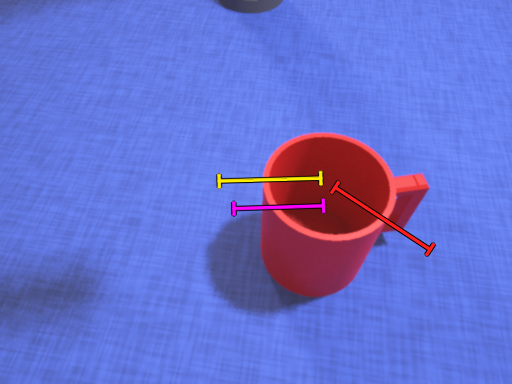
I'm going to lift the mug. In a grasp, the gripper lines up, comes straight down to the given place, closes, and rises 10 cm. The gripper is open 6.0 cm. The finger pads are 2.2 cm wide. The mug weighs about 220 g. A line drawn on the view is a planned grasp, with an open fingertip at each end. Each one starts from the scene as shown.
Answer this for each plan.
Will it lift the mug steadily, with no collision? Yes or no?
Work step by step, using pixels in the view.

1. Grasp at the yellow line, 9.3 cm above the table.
Open fingertips: (219, 181) and (320, 178)
Way in: clear.
Between the pads: nothing. They close 0.4 cm short of it.
Answer: No

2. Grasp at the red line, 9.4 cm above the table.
Open fingertips: (335, 187) and (430, 249)
Way in: clear.
Between the pads: nothing. They close 0.5 cm short of it.
Answer: No
